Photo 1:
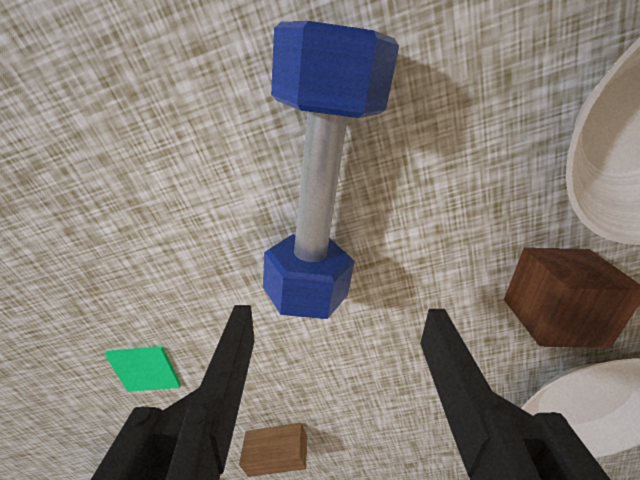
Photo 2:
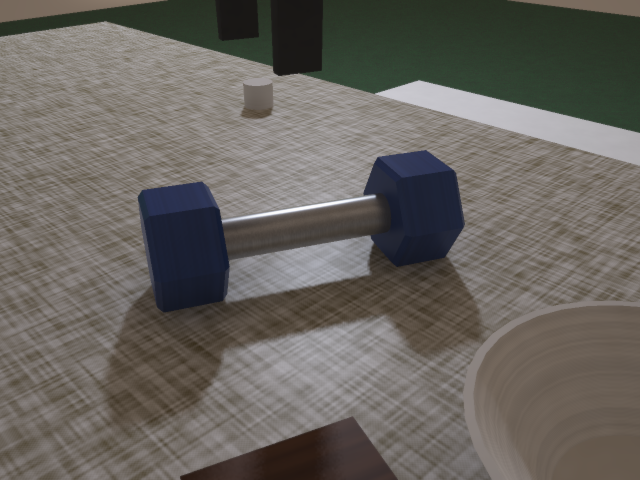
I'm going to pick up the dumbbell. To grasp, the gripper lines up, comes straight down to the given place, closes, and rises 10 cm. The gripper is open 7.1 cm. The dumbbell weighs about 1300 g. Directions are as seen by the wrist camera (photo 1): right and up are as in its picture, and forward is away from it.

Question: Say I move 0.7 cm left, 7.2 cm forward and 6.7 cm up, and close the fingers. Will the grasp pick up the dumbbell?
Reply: No.

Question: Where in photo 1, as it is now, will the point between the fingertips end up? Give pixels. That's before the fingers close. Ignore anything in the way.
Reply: (321, 190)

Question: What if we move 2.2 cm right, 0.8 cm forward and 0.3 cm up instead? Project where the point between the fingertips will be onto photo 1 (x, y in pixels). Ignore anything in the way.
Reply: (387, 312)

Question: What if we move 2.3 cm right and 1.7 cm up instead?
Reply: (395, 285)
